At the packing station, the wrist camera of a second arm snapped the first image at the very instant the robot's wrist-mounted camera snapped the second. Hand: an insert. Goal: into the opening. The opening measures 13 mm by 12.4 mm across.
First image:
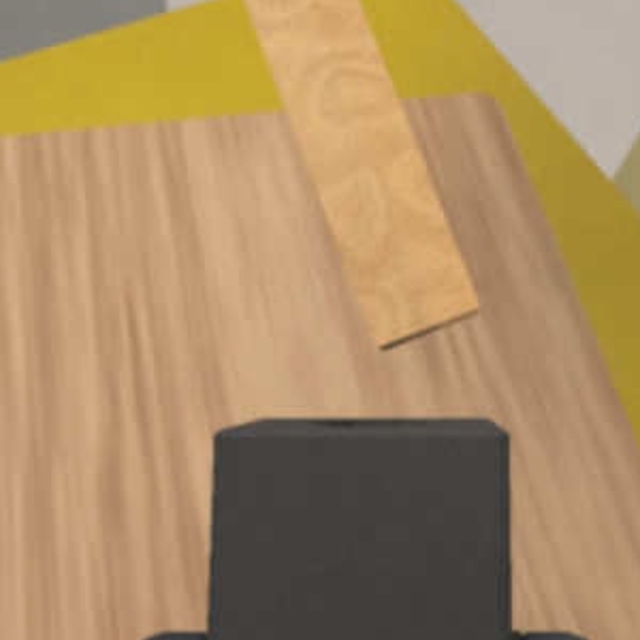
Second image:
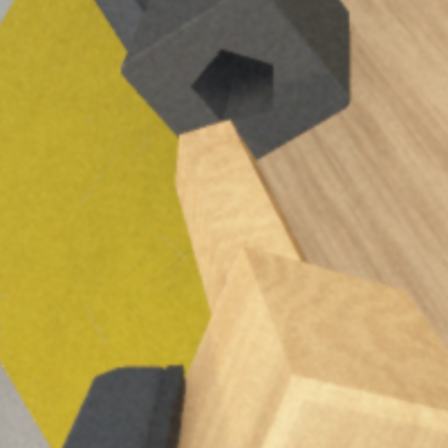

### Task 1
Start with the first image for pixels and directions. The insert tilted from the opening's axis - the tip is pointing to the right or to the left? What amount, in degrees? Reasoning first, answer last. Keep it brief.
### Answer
Tip at (427, 334)
30 mm back along its center line: (326, 73)
If it were straight, that would be at (427, 59)
The difference has a component of 100.6 px to the left
At about 9.19 px/mm, that's 100.6 / 9.19 = 10.9 mm
Its rear end leans asin(10.9 / 30) = 21° that way, so its tip points to the right
=> right, 21 degrees
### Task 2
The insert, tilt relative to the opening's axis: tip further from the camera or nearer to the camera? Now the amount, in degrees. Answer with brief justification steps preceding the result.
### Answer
If it were straight, the insert would be seen about 93° from end-on
It's seen about 90° from end-on
Its rear end leans 93 - 90 = 3° nearer to the camera, so its tip points further from the camera
=> further, 3 degrees
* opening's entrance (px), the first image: (369, 423)
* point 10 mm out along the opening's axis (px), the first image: (370, 322)
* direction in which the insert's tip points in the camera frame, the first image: [0.36, 0.93, -0.10]
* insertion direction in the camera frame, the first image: [0.00, 0.99, -0.15]
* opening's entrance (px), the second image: (236, 87)
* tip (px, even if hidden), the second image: (212, 158)
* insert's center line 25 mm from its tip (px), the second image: (242, 232)
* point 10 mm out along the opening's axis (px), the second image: (228, 125)
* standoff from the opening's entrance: 9.0 mm
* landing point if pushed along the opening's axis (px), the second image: (219, 122)
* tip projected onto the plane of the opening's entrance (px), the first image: (428, 421)
